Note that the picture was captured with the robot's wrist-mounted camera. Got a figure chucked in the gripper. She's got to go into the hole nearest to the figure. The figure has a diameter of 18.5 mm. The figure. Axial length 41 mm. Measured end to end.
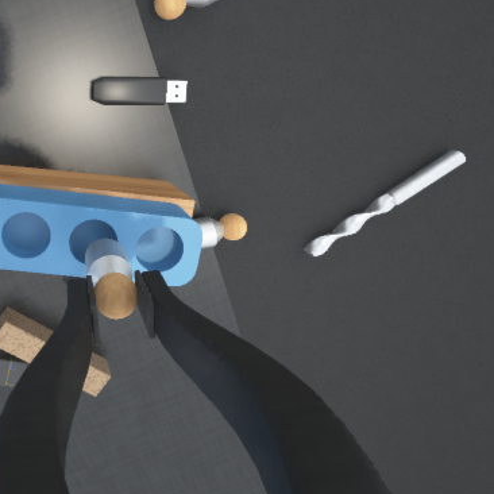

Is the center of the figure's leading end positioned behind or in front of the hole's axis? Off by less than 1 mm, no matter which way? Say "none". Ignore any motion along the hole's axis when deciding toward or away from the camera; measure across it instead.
behind

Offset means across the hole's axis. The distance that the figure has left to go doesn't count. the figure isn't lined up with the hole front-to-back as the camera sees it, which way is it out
back, away from the camera

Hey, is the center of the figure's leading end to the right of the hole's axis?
yes

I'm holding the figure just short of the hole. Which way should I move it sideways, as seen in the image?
Left.

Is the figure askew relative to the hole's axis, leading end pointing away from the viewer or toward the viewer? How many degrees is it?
toward, 1 degree

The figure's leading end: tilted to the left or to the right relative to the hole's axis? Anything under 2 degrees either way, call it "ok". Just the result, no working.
ok
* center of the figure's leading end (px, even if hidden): x=105, y=257
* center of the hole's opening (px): x=93, y=242
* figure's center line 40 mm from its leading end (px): x=118, y=306
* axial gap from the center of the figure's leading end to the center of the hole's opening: 3 mm
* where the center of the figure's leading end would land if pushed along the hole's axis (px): x=104, y=254
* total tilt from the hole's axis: 1 degree
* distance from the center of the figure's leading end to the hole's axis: 8 mm
